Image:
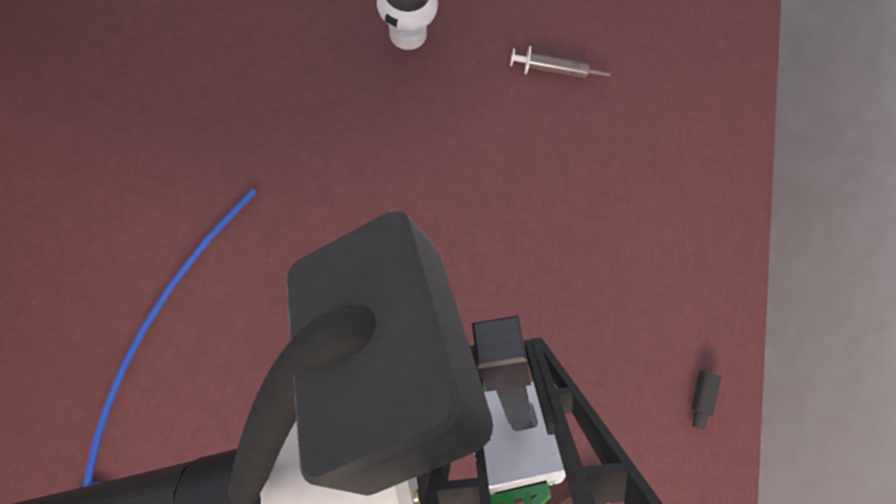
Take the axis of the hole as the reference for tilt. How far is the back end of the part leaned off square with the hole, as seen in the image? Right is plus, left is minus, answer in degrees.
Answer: -6°

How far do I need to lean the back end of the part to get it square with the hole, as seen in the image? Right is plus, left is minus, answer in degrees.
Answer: 6°

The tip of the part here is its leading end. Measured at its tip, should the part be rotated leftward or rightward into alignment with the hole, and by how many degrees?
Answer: Leftward, 6°

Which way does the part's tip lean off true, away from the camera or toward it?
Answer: Away

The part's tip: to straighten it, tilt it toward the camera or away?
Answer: Toward, by 6°.

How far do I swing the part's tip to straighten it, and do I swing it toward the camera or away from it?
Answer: 6°, toward the camera

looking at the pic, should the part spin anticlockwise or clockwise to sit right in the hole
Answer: anticlockwise

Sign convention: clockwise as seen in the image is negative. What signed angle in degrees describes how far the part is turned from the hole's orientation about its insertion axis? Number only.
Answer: -6

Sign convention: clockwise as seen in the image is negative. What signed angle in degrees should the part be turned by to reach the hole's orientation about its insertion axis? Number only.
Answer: 6

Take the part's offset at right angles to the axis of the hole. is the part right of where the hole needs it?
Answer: no

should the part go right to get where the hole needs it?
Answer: yes
